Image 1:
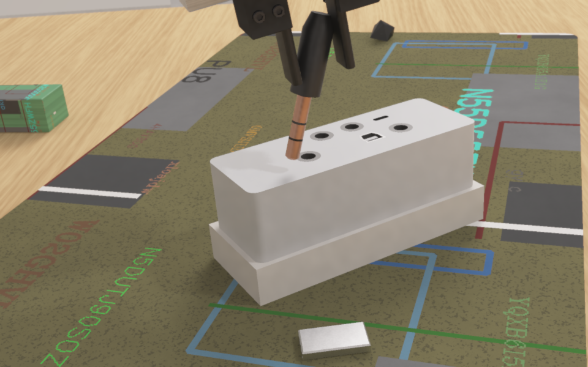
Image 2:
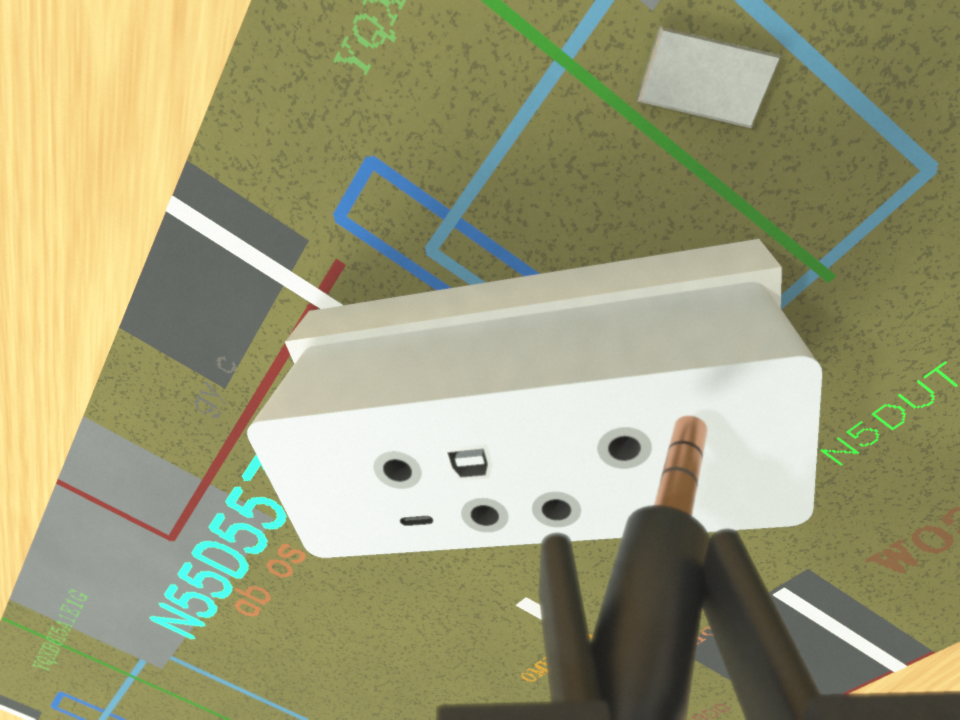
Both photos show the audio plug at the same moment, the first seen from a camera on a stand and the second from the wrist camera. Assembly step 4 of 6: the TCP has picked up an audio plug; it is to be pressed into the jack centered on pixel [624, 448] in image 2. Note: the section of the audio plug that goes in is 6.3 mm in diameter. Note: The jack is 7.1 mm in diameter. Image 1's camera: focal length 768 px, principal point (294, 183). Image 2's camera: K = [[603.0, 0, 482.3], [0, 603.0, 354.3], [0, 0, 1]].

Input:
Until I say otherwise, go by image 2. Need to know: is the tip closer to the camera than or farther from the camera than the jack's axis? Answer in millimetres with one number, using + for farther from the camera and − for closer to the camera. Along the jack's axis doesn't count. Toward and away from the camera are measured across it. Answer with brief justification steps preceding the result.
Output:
Image 2: tip at (691, 425), jack at (624, 448)
Image 1: tip at (291, 158), jack at (308, 156)
Let g be the gap along the axis, d the offset away from image 2's camera, and s the offset to the right in image 2
s ≈ 14.2 mm
In image 2 it looks -3.1 mm out along the axis: 0.64 g + 0.77 d - 0.06 s = -3.1
In image 1 it looks -0.3 mm out along the axis: 0.91 g + 0.34 d - 0.23 s = -0.3
Solving: g = 6.3 mm, d = -8.2 mm
So: -8.2
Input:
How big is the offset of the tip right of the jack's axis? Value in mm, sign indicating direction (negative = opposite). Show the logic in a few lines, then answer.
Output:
Tip at (691, 425), jack at (624, 448)
Gap along the axis ≈ 6.2 mm
Pushed straight in, it lands at (685, 407)
Its miss has a component of 68.6 px right
Scale that way ≈ 4.83 px/mm
Offset = 68.6 / 4.83 = 14.2 mm
So: 14.2
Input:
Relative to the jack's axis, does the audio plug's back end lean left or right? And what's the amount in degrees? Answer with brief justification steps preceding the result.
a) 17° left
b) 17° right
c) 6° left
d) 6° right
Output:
Tip at (691, 425)
50 mm back along its center line: (643, 645)
If it were straight, that would be at (762, 664)
The difference has a component of 113.7 px left
At about 7.89 px/mm, that's 113.7 / 7.89 = 14.4 mm
Its back end leans asin(14.4 / 50) = 17° that way, so its tip points right
So: a
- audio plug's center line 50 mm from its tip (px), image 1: (314, 47)
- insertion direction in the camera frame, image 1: [0.08, 0.89, 0.44]
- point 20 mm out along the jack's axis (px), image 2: (633, 515)
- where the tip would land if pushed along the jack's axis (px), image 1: (292, 171)
